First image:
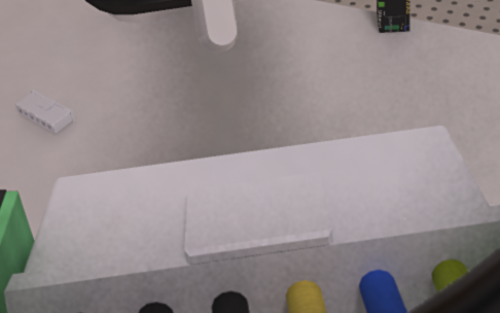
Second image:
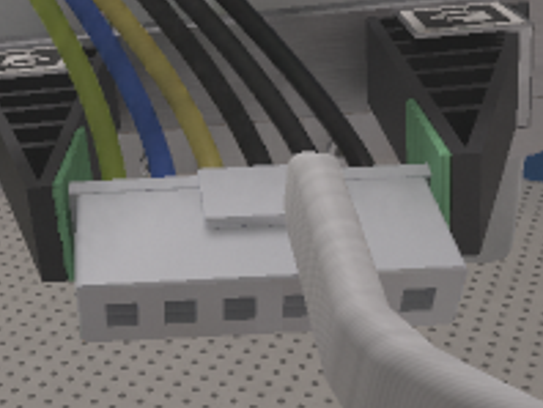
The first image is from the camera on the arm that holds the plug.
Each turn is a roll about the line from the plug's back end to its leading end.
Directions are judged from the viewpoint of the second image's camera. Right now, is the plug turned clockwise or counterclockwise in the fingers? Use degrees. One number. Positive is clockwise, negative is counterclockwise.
+6
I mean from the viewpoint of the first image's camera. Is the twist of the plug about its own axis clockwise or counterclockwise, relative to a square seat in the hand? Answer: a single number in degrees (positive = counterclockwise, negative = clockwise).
+6
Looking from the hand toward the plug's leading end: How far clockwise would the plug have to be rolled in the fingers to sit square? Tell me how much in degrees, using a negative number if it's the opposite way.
+6
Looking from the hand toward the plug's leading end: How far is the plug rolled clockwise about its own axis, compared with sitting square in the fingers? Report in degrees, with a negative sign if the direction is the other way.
-6
